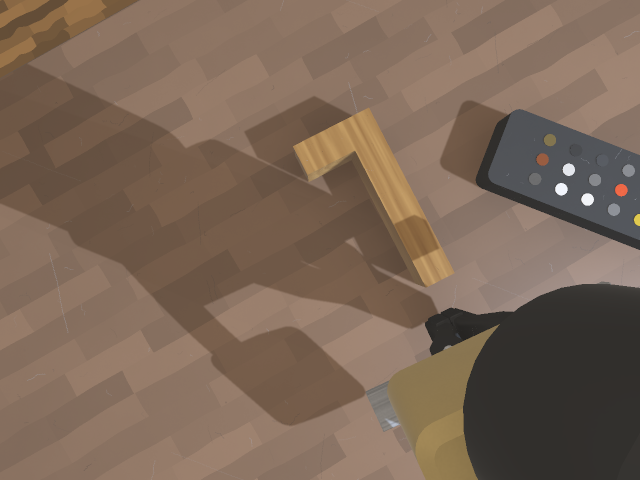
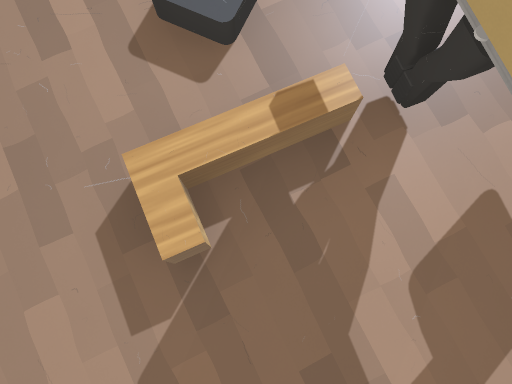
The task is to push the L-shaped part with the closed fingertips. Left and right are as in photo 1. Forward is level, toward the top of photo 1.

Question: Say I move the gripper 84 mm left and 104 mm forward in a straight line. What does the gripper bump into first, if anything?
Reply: The L-shaped part
